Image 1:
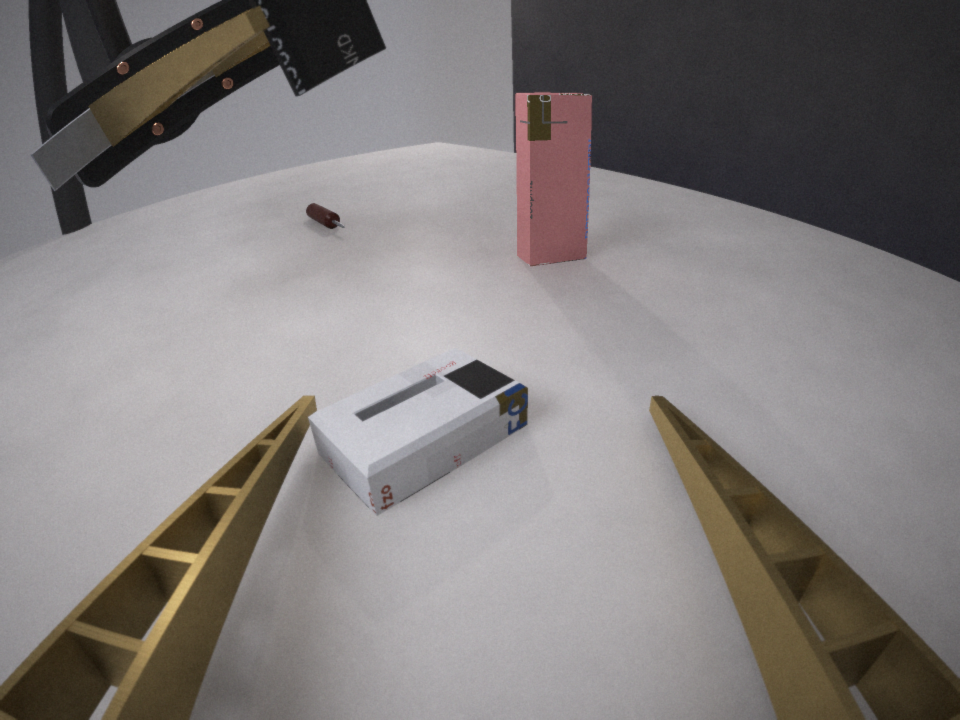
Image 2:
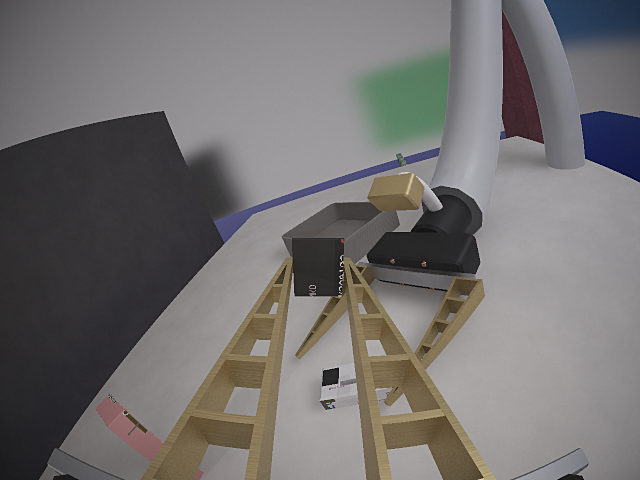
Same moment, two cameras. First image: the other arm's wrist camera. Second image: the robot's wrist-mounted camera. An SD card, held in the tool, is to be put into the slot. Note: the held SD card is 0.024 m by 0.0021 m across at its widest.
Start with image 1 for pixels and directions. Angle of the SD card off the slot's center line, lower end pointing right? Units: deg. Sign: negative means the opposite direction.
18

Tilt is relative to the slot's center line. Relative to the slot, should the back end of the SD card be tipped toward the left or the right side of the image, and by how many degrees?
Toward the right side, 18 degrees
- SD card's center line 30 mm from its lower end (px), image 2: [318, 242]

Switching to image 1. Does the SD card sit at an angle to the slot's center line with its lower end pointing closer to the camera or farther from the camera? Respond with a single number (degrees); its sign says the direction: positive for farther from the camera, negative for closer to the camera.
10

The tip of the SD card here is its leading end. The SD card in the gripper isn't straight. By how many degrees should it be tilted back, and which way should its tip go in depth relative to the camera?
10°, tip toward the camera
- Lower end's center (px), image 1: [342, 70]

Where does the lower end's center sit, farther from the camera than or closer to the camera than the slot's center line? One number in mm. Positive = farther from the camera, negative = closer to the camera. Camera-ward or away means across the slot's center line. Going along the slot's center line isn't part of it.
4.3
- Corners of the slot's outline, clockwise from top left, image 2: [339, 381], [376, 373], [376, 378], [339, 385]

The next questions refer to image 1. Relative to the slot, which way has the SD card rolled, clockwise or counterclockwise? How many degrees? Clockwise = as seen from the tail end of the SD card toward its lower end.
Counterclockwise, 4 degrees
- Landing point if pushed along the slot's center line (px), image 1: [381, 389]
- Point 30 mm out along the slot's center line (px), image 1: [386, 289]
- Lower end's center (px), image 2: [318, 295]
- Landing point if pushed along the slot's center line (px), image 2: [361, 386]
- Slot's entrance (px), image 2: [357, 379]
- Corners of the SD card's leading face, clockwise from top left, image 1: [295, 97], [381, 49], [386, 48], [300, 96]
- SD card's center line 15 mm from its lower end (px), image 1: [315, 10]
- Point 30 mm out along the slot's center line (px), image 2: [344, 352]
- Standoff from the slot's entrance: 80.5 mm
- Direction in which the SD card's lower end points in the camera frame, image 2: [0.00, 0.91, 0.42]

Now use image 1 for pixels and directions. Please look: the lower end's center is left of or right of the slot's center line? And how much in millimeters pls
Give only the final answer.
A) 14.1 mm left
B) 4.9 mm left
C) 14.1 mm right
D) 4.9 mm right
B

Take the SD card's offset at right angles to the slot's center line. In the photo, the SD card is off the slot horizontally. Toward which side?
The left side
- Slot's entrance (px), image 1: [401, 396]

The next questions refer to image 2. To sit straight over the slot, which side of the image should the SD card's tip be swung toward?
Right

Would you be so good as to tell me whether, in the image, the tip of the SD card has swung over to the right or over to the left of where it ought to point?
It has swung 20° over to the left.
